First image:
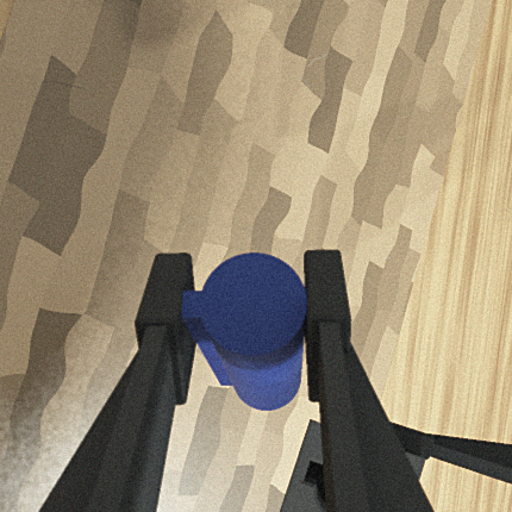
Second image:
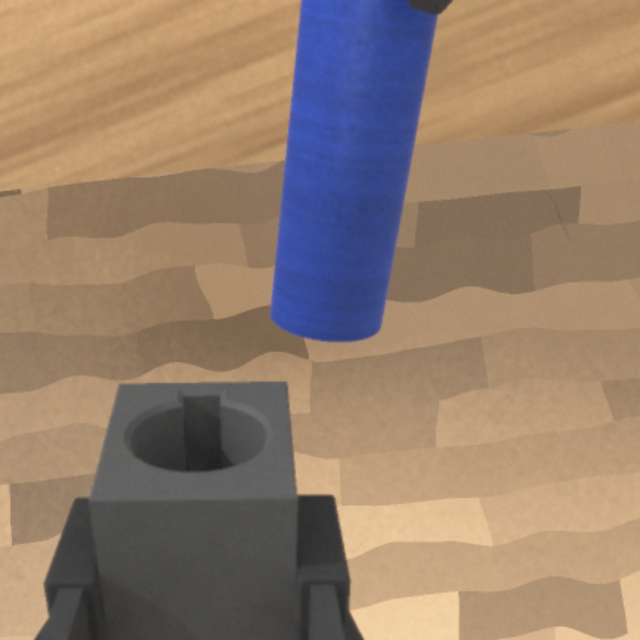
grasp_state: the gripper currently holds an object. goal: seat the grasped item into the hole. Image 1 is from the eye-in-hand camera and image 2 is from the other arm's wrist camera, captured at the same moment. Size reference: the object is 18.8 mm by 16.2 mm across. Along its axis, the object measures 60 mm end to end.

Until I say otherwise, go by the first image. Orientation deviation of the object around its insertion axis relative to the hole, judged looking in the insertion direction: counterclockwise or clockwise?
counterclockwise
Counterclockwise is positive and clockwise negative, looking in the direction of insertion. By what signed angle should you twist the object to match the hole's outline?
-20°
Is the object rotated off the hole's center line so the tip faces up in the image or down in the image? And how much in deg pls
5° down
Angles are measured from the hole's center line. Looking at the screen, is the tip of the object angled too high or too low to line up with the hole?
Too low
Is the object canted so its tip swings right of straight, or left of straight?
Left
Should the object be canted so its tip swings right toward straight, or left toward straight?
Right
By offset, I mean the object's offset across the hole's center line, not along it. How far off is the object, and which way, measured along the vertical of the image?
25.1 mm toward the top
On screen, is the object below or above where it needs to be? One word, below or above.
above
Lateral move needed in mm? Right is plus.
19.5 mm
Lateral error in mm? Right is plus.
-19.5 mm
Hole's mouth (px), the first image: (352, 486)
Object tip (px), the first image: (266, 376)
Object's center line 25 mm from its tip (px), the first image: (262, 353)
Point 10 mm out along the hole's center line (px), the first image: (354, 489)
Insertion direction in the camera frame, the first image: [0.07, 0.19, 0.98]
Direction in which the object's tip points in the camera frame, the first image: [0.02, 0.27, 0.96]
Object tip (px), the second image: (325, 318)
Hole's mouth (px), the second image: (198, 432)
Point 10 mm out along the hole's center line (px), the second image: (194, 357)
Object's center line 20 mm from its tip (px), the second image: (346, 173)
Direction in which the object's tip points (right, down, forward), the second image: [-0.08, 0.80, 0.60]
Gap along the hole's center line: 3.5 mm
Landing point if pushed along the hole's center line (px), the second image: (324, 341)
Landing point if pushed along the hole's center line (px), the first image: (267, 377)
